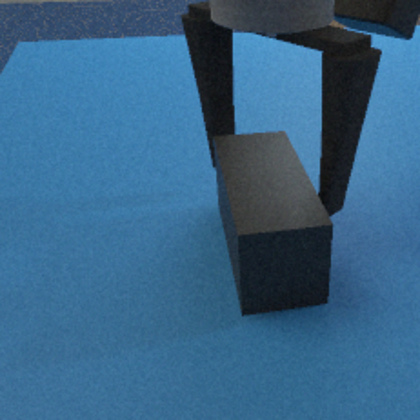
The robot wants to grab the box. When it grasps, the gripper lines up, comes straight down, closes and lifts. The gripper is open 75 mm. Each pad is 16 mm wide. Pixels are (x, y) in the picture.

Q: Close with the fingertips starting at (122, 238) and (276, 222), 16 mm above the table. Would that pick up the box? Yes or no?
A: No
